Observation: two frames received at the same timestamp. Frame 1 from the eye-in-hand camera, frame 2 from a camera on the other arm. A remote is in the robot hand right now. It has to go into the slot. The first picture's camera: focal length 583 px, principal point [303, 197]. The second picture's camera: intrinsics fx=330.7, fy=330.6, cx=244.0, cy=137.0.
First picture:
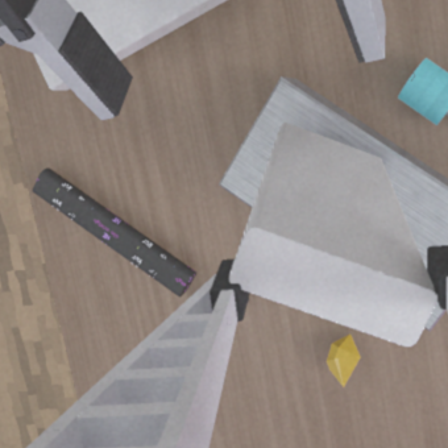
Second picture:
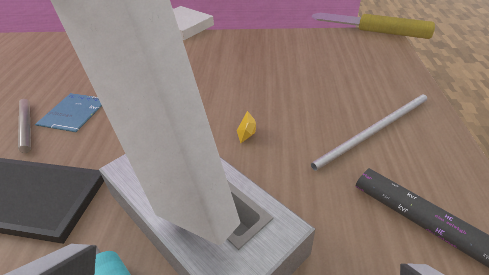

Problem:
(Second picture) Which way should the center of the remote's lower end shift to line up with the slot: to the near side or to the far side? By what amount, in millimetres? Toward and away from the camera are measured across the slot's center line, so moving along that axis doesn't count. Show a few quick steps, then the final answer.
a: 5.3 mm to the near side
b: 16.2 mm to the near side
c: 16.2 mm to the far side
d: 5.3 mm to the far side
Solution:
The second picture: leading end at [195, 217], slot at [220, 200]
The first picture: leading end at [326, 156], slot at [322, 199]
Let g be the gap along the axis, d the offset away from the second picture's camera, and s the offset to the right in the second picture
s ≈ -13.7 mm
In the second picture it looks -5.9 mm out along the axis: 0.61 g + 0.79 d + 0.05 s = -5.9
In the first picture it looks -13.3 mm across the axis (down is positive): 0.98 d - 0.19 s = -13.3
Solving: g = 12.5 mm, d = -16.2 mm
Answer: c

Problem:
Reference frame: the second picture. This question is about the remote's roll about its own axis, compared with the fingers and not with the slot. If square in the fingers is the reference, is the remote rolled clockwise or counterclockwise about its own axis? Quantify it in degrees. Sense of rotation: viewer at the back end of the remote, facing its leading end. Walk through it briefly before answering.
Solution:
Across its leading end, its midline runs from [183, 229] to [206, 207]
Square in the fingers, that would run from [189, 230] to [200, 206]
So it's rolled about 25° clockwise
Answer: Clockwise, 25°

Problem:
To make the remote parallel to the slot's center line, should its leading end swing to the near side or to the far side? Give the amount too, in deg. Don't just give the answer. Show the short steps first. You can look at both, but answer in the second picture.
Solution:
If it were straight, the remote would be seen about 36° from end-on
It's seen about 50° from end-on
Its back end leans 50 - 36 = 14° to the far side, so its leading end points to the near side
Answer: Far side, 14°

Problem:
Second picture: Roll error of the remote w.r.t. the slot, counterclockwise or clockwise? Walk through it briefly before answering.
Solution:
Across its leading end, its midline runs from [183, 229] to [206, 207]
Matched to the slot, that would run from [182, 227] to [208, 208]
So it's rolled about 11° counterclockwise
Answer: Counterclockwise

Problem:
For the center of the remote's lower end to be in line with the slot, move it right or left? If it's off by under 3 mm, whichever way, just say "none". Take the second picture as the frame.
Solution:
Right

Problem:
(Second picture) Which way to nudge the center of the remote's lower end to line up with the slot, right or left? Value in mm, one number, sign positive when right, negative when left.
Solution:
13.7

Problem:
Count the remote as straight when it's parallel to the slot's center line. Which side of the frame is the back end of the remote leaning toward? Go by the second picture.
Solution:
Left

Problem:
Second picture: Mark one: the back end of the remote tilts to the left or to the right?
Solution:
left
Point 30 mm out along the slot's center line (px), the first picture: [305, 211]
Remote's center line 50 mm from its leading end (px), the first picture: [328, 192]
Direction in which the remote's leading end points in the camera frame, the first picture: [0.03, -0.31, 0.95]
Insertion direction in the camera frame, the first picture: [0.25, -0.16, 0.95]
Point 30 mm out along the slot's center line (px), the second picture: [214, 162]
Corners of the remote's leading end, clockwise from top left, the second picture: [153, 214], [175, 194], [242, 221], [220, 246]
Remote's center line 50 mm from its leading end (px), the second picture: [158, 126]
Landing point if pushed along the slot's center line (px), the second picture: [198, 232]
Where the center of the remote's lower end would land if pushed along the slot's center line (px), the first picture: [332, 154]

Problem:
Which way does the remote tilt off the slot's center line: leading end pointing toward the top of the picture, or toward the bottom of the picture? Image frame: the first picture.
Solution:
Up

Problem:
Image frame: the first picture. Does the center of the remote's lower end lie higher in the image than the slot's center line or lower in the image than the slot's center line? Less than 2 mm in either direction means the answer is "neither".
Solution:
Higher

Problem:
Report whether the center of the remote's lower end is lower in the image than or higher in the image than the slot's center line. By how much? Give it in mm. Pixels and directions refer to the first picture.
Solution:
Higher, 20.6 mm
